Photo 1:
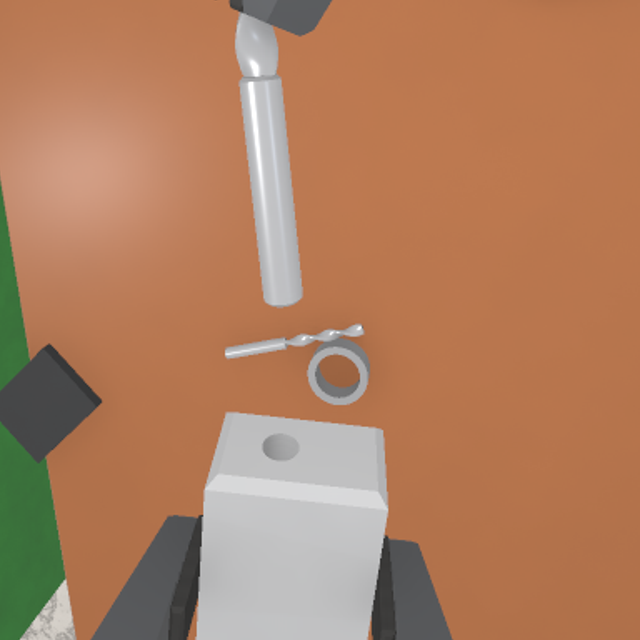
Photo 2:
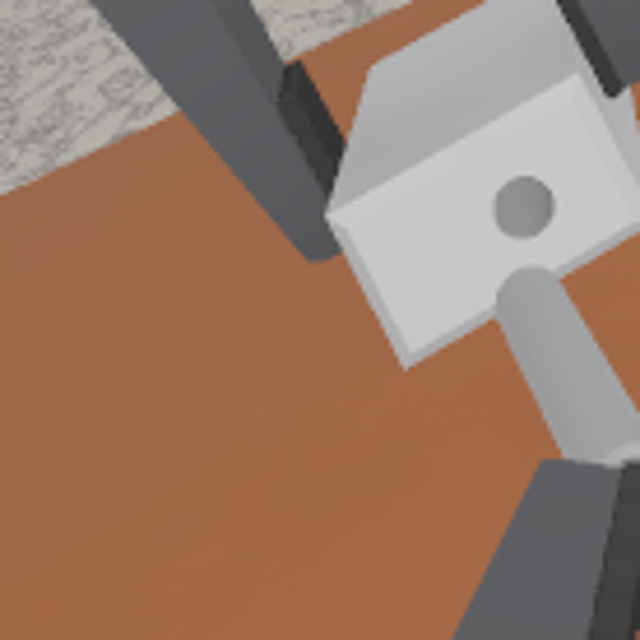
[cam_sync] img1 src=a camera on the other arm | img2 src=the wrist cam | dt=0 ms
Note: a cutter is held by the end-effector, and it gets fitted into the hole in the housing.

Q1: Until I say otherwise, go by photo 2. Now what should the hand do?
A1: Swing the cutter's rear end 12 degrees to the left, pivoting on its leading end. Shift the cutter 0.0023 m further from the camera. Then guide it straight in.
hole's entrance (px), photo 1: (280, 446)
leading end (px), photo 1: (283, 300)
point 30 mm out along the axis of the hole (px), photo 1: (299, 253)
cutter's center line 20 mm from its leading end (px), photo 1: (267, 145)
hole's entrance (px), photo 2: (523, 207)
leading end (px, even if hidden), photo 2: (527, 299)
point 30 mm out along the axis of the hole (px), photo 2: (523, 369)
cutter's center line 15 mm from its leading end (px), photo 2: (576, 389)
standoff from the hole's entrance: 0.0242 m
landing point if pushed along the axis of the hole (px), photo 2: (527, 179)
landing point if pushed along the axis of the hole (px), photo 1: (269, 456)
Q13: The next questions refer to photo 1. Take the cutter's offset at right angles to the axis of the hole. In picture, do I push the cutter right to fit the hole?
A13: Yes
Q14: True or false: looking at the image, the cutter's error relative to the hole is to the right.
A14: False
